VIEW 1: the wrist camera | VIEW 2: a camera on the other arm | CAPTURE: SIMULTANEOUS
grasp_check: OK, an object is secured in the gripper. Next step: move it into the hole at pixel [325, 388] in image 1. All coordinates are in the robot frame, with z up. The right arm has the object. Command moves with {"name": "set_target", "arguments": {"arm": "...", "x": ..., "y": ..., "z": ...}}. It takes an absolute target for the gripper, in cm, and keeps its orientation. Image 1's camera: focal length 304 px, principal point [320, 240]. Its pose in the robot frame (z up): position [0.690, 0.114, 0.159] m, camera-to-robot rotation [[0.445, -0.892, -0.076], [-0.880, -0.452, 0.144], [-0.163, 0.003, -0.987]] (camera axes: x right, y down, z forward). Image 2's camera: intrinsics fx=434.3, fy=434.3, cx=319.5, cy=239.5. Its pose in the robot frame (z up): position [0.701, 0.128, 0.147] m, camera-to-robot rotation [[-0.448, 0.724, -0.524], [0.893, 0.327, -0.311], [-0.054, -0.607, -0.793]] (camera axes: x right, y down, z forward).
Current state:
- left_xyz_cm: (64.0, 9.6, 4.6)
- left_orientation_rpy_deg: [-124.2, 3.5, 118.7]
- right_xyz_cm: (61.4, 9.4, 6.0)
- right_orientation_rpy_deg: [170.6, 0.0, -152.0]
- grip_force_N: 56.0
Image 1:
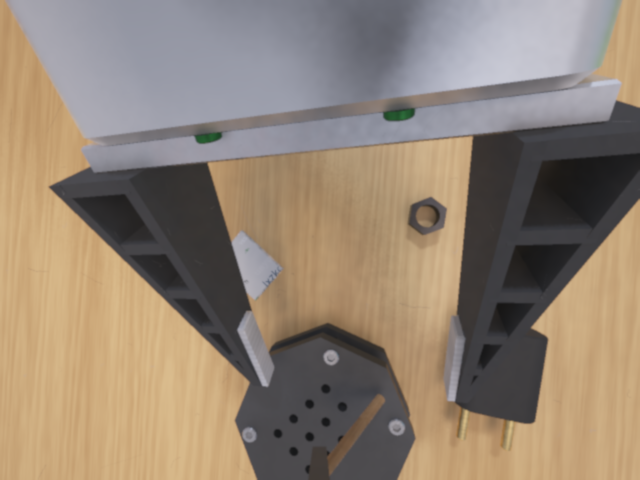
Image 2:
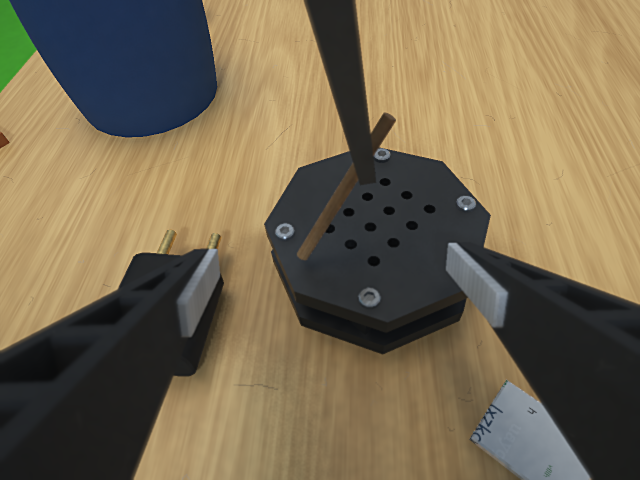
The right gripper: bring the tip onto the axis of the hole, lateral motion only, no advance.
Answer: {"name": "set_target", "arguments": {"arm": "right", "x": 60.3, "y": 11.5, "z": 6.0}}
